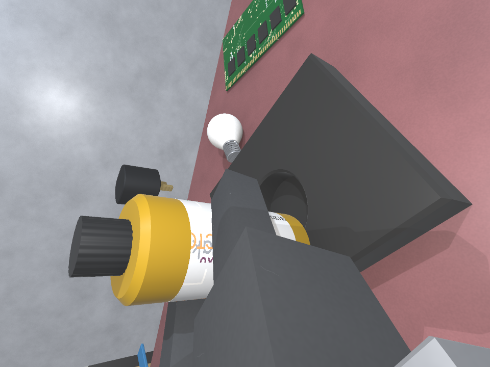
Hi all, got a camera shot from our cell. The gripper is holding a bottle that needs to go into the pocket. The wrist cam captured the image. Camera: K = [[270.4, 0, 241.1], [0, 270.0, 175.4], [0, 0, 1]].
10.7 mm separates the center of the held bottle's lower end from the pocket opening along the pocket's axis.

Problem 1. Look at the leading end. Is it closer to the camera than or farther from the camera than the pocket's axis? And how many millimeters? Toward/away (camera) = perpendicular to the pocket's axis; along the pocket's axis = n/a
closer, 18 mm
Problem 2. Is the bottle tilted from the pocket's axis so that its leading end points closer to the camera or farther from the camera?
farther
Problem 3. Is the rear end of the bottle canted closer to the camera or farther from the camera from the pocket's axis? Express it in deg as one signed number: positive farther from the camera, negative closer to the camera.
-2
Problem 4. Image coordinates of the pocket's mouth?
(275, 210)
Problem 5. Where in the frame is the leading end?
(284, 250)
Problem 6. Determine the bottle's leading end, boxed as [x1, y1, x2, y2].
[263, 219, 309, 284]
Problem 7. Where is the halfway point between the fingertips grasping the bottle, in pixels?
(209, 237)
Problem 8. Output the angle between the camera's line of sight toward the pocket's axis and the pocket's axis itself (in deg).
47°
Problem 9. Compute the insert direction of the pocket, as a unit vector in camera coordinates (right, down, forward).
[0.81, 0.14, 0.57]
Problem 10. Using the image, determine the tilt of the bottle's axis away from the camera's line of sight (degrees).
43°
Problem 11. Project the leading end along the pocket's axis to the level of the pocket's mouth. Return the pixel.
(301, 250)
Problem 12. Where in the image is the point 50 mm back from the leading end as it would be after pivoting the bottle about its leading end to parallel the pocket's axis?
(172, 253)
